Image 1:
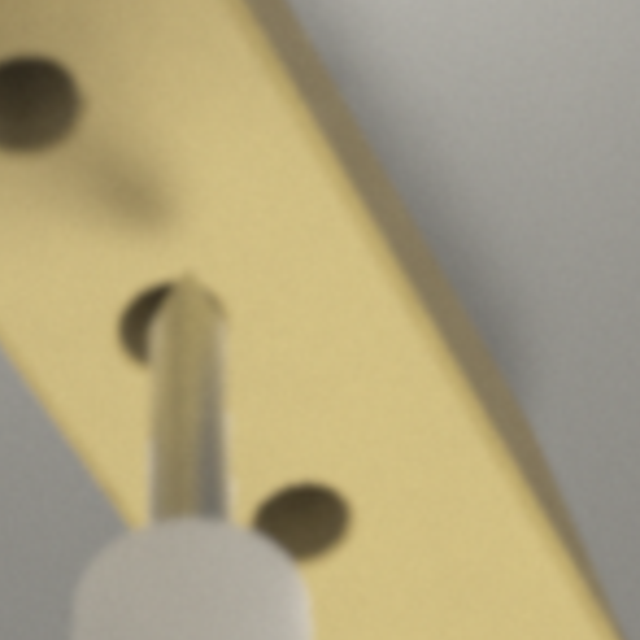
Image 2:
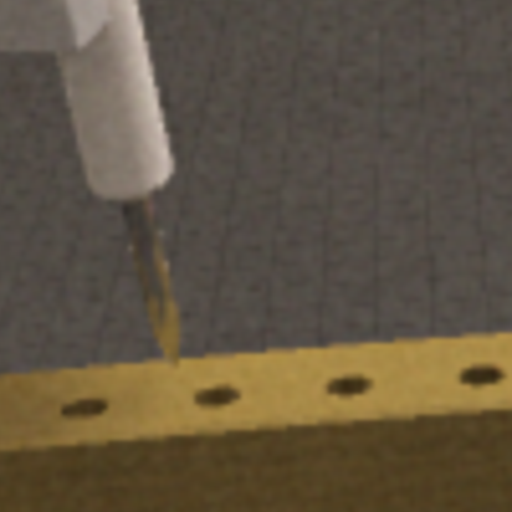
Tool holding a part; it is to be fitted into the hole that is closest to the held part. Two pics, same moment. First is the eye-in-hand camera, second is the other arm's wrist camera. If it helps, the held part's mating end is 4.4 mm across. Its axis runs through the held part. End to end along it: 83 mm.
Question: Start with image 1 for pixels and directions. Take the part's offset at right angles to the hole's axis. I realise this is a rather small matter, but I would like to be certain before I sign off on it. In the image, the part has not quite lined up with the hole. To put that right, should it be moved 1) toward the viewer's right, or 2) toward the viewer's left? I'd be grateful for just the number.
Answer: 2

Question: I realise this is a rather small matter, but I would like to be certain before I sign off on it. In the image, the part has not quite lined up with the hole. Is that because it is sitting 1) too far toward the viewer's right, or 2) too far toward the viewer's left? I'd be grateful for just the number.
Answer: 1

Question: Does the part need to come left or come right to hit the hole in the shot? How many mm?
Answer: Left, 1.8 mm

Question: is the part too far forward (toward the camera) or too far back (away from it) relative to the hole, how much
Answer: too far forward, 6.1 mm

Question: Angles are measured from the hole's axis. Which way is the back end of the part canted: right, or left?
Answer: It's canted left.

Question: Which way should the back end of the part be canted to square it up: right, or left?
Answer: It should be canted right.

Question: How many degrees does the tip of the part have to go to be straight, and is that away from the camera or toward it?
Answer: 4°, toward the camera

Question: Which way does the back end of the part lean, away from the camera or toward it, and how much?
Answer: Toward the camera, 4 degrees.
